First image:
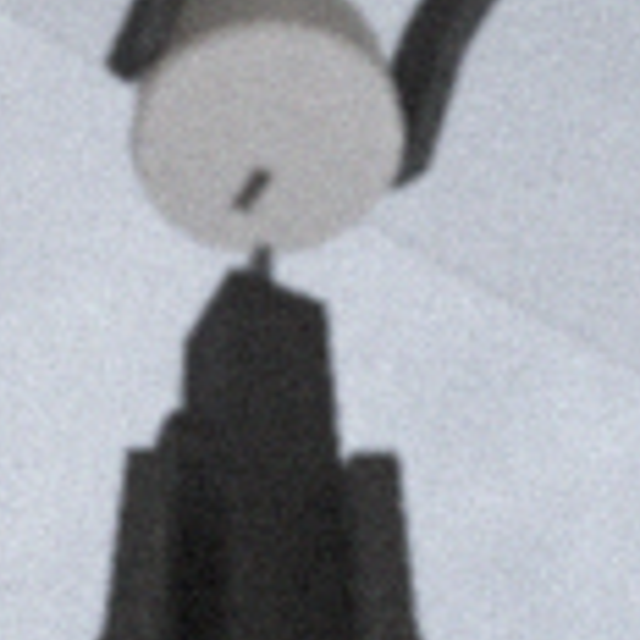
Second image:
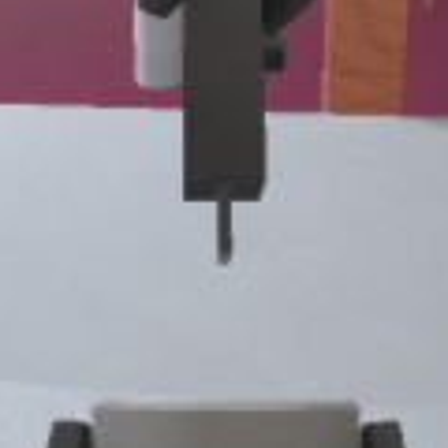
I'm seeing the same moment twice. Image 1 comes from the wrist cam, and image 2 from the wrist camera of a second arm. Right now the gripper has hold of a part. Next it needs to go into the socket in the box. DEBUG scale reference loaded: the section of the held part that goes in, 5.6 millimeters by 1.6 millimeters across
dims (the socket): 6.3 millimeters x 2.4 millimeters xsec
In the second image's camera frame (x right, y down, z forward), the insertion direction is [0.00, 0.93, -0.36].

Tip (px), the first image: (253, 263)
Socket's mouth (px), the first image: (252, 190)
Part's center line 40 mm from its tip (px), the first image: (259, 579)
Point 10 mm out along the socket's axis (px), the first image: (253, 239)
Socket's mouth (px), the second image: (215, 402)
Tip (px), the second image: (224, 259)
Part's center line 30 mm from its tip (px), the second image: (221, 41)
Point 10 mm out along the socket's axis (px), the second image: (215, 321)
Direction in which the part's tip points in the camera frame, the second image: [0.02, 0.92, -0.40]
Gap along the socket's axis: 17.5 mm
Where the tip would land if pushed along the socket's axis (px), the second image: (224, 402)
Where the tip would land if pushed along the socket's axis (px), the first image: (251, 175)
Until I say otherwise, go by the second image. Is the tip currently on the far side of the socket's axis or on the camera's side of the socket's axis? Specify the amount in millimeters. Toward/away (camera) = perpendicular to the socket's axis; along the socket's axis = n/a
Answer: Camera's side, 1.7 mm
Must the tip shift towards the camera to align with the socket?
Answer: No
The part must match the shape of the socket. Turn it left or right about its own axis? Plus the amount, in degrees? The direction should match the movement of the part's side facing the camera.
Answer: Unclear from this view: somewhere between 27° left and 3° right. A closer look or another angle would help.
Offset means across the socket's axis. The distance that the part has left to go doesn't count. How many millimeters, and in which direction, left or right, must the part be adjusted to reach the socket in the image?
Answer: 1.1 mm, left
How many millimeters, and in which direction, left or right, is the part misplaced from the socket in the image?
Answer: 1.1 mm, right
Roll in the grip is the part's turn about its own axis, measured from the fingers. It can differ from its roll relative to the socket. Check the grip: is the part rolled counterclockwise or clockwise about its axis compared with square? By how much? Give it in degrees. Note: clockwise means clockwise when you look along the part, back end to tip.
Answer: Can't tell exactly from this view: probably between 50° clockwise and 20° clockwise. A closer look or another angle would help.
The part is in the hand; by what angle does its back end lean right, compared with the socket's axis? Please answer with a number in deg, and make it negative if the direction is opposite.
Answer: -1
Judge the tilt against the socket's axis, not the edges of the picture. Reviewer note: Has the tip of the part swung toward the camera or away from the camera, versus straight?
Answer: The tip has swung 2° toward the camera.
